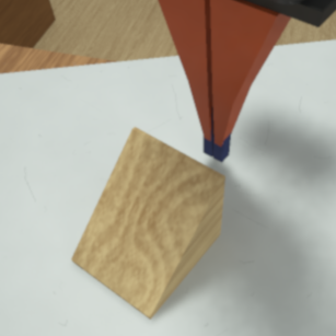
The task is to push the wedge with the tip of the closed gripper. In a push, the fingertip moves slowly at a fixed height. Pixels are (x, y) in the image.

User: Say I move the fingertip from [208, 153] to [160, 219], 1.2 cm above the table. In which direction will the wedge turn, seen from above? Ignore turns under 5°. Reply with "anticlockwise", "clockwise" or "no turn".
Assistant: no turn
